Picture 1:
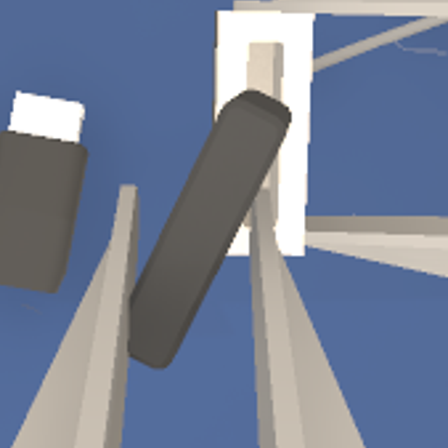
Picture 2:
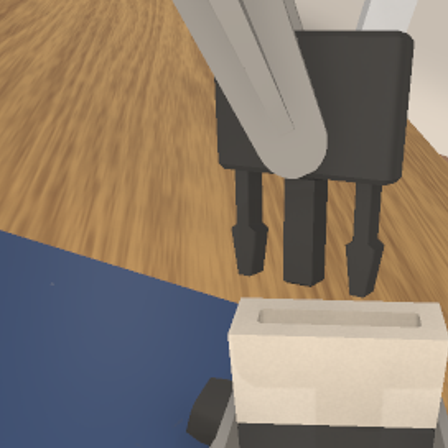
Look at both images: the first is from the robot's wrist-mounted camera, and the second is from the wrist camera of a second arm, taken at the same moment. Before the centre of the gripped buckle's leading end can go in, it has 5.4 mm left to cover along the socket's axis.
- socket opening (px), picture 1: (262, 136)
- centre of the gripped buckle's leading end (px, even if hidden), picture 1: (230, 183)
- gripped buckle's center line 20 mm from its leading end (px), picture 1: (218, 203)
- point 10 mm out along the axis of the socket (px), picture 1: (266, 144)
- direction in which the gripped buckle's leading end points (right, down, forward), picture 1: [0.11, -0.17, 0.98]
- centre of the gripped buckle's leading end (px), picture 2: (304, 282)
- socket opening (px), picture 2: (339, 317)
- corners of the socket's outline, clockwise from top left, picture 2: (260, 308), (418, 312), (422, 327), (256, 322)
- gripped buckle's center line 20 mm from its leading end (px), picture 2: (306, 184)
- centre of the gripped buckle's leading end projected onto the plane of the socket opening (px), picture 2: (304, 304)
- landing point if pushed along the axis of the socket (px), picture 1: (229, 178)
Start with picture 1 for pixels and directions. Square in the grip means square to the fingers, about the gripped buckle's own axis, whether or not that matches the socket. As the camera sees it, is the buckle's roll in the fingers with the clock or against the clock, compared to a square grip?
with the clock
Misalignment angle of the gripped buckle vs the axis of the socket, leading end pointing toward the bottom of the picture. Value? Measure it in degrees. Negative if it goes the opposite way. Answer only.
1
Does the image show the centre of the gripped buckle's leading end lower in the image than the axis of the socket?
yes
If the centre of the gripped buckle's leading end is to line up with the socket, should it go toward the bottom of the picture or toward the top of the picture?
up
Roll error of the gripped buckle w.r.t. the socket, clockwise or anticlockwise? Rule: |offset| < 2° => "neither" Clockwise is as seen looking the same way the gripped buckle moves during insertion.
clockwise
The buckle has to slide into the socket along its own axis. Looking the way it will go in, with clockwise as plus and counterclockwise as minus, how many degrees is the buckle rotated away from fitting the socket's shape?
+25°
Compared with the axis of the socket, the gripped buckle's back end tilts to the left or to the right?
left
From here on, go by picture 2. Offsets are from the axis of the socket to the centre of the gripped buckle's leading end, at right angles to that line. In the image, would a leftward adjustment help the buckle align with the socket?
No
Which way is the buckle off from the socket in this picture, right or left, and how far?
Left, 7.7 mm
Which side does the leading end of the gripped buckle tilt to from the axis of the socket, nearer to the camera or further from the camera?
nearer
